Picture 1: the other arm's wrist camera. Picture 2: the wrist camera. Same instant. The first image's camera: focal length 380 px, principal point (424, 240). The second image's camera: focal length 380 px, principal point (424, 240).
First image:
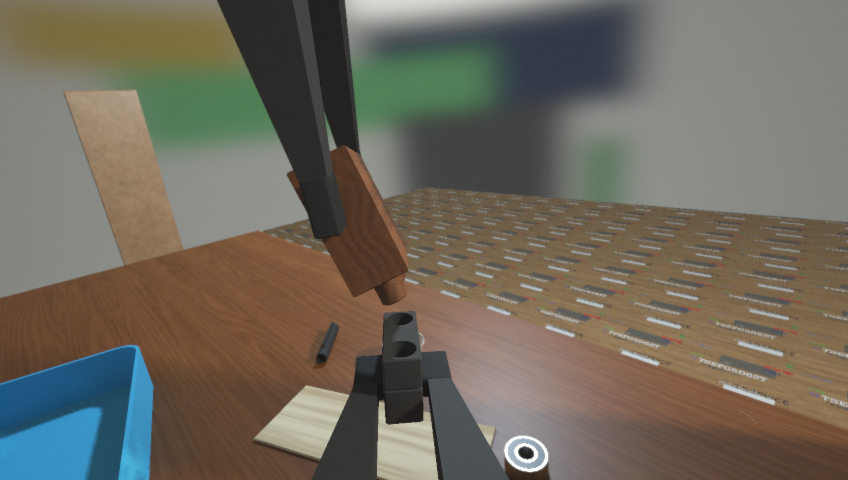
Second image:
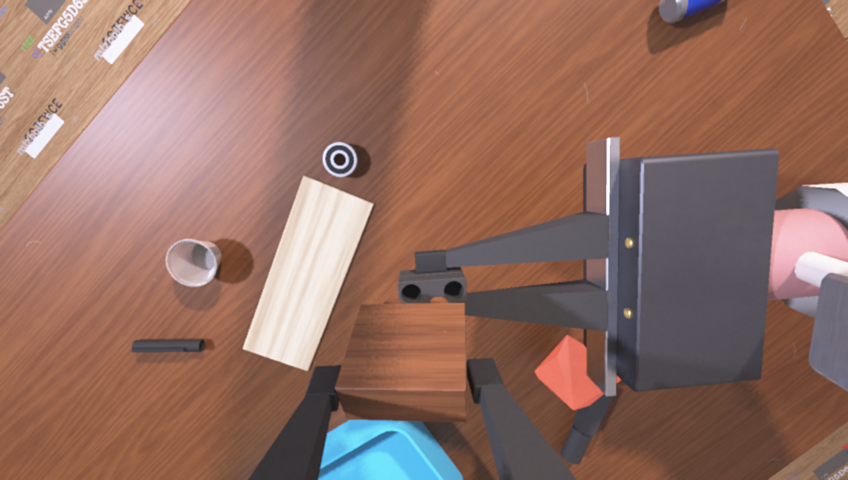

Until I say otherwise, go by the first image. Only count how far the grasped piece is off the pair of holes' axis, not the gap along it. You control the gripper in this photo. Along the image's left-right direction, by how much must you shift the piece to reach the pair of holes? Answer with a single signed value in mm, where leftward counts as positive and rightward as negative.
-0.9 mm
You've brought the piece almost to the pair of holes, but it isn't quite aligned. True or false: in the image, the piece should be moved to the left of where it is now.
False
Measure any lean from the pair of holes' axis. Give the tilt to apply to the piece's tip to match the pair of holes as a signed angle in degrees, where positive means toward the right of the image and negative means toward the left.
-24.0°
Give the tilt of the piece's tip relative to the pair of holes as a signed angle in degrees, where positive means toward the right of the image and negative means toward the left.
+24.0°
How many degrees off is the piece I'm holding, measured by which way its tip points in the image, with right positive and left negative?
24.0°
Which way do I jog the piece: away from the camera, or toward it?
toward
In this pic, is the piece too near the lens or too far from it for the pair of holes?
Too far
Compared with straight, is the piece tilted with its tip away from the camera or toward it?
It's tilted with its tip toward the camera.
